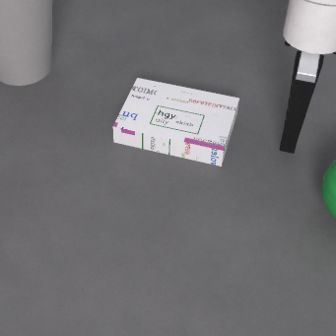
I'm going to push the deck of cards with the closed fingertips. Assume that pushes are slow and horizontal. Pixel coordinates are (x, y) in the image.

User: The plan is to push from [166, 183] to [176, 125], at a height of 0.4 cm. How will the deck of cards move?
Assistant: It slides along with almost no turn.
